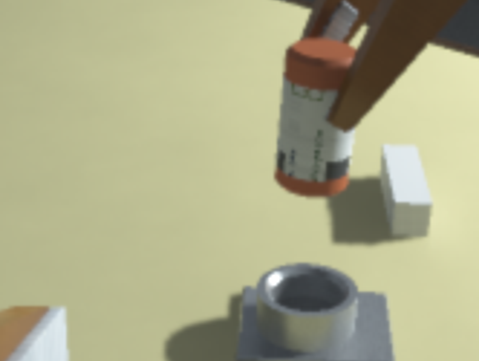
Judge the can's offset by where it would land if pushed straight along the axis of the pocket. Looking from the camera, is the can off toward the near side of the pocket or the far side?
Far side
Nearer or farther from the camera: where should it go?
nearer
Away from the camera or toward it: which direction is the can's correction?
Toward the camera.
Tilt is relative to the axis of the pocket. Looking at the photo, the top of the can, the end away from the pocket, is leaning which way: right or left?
right
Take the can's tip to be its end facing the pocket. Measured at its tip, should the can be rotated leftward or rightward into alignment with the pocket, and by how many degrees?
Rightward, 3°
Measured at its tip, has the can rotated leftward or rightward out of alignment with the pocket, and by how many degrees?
Leftward, 3°
